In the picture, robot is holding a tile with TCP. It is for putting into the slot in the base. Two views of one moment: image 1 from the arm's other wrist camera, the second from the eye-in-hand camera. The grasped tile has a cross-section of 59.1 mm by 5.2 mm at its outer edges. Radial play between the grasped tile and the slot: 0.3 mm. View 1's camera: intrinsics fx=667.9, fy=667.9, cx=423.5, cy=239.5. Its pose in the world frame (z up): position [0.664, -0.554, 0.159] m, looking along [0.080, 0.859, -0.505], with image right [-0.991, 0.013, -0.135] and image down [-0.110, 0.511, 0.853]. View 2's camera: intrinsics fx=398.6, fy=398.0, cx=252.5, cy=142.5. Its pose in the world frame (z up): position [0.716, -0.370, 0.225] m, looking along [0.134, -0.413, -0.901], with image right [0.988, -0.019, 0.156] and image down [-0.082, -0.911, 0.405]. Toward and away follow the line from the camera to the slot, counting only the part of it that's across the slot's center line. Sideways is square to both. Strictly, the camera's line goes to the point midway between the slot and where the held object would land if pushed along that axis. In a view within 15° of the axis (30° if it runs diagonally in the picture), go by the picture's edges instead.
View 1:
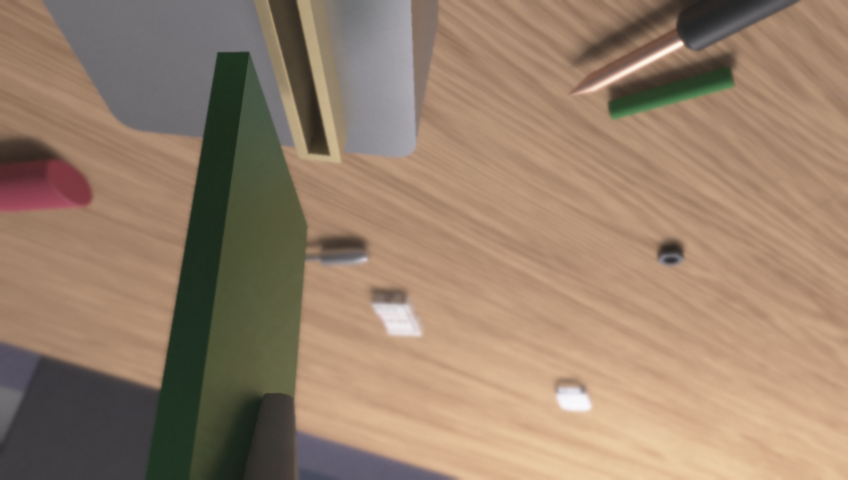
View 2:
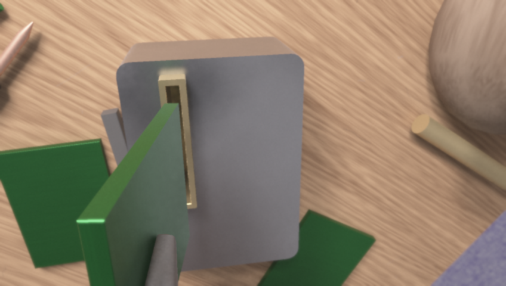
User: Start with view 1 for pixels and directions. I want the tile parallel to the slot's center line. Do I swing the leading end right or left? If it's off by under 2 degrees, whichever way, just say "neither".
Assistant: right

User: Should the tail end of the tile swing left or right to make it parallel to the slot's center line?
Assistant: left

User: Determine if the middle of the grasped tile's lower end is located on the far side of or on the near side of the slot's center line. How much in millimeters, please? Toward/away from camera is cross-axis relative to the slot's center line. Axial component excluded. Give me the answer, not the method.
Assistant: 0 mm

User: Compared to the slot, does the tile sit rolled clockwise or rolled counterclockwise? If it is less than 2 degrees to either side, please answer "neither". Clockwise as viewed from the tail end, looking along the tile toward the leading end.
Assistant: neither

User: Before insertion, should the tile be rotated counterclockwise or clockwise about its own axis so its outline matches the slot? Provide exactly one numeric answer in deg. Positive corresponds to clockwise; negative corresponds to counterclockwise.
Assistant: -1
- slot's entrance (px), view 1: (298, 69)
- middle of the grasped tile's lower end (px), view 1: (271, 155)
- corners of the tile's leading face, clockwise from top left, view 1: (217, 51), (249, 50), (308, 225), (286, 225)
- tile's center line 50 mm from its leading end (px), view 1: (244, 402)
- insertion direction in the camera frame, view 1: [0.14, -0.85, 0.50]
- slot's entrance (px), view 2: (179, 149)
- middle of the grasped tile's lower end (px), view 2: (178, 173)
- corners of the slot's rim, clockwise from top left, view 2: (165, 86), (179, 85), (190, 203), (178, 204)
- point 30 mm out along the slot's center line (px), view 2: (178, 181)
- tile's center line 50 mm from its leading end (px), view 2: (148, 248)
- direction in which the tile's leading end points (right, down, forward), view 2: [-0.01, -0.36, 0.93]
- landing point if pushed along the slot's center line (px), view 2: (178, 149)
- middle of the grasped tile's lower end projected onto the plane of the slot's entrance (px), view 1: (298, 69)
